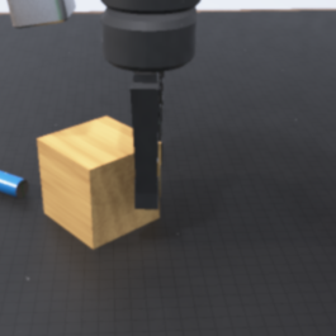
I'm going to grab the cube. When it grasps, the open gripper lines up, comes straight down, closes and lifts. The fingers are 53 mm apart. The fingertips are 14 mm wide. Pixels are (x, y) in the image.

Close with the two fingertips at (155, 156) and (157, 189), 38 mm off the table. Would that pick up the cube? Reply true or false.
false
